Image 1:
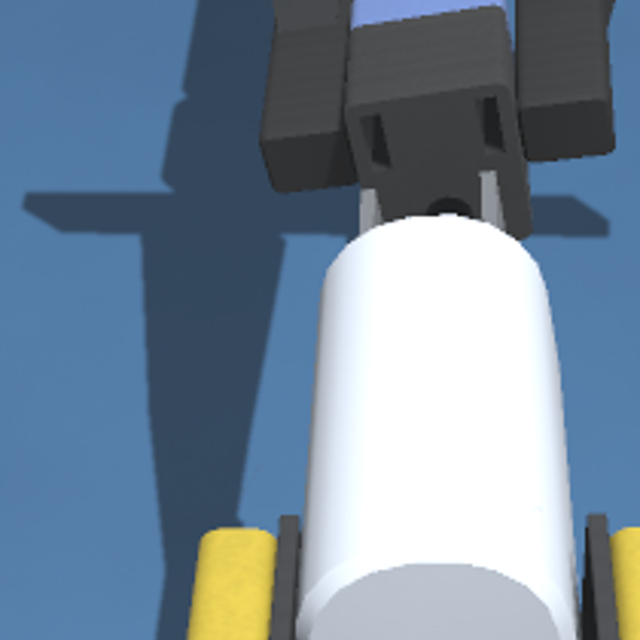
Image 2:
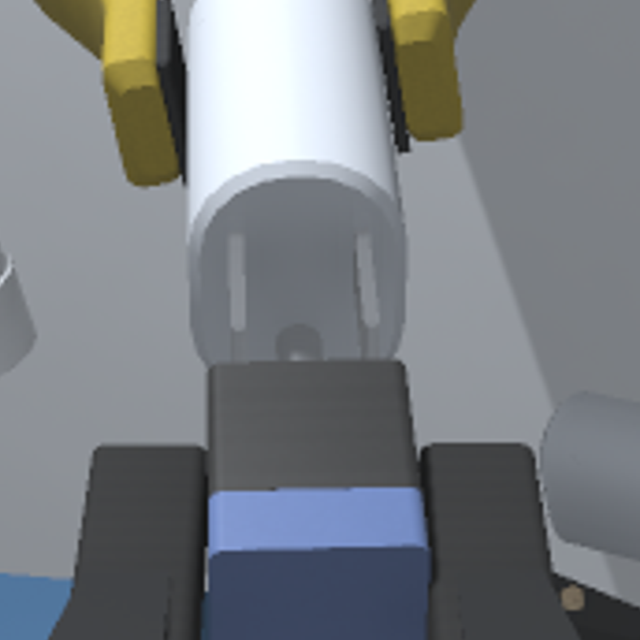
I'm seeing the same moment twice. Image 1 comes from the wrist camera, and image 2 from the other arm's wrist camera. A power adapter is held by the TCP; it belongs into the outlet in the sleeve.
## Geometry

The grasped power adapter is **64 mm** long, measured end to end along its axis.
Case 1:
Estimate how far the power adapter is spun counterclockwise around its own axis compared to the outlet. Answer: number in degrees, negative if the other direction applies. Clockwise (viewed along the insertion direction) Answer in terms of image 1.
0

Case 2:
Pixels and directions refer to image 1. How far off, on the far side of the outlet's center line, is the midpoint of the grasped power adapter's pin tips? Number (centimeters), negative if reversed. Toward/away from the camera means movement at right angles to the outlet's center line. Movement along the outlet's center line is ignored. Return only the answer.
0.20

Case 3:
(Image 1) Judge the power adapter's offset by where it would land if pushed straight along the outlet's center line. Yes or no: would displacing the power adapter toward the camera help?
Yes

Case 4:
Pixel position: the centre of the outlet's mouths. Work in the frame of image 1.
(440, 174)

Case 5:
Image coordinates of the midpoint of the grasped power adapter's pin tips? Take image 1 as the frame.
(440, 243)

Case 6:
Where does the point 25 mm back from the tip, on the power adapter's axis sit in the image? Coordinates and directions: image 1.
(441, 388)

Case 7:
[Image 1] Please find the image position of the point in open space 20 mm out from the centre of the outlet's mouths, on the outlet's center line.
(441, 279)

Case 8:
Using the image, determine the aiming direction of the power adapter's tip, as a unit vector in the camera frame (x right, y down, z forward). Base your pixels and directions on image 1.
[0.01, -0.64, 0.76]

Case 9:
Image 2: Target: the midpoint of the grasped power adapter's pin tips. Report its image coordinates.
(305, 394)

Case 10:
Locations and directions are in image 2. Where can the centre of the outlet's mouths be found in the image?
(306, 448)

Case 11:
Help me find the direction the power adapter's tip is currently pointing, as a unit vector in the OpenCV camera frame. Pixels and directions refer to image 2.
[0.03, 0.59, -0.81]

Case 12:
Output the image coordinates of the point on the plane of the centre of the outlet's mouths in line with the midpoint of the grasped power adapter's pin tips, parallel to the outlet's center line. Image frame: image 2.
(310, 464)

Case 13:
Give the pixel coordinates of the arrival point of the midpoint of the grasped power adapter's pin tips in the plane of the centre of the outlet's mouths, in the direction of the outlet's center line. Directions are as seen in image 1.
(440, 189)
